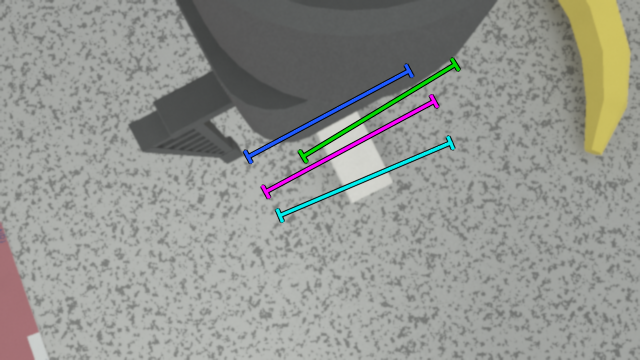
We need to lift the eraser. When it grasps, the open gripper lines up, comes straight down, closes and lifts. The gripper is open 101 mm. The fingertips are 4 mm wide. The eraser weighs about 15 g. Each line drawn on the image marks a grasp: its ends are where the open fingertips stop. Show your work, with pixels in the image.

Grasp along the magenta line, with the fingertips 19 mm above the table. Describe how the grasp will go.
Open fingertips: (265, 191) and (434, 101)
Way in: clear.
Between the pads: nothing. They close 6 mm short of it.
Answer: The fingers miss it, and close on air.
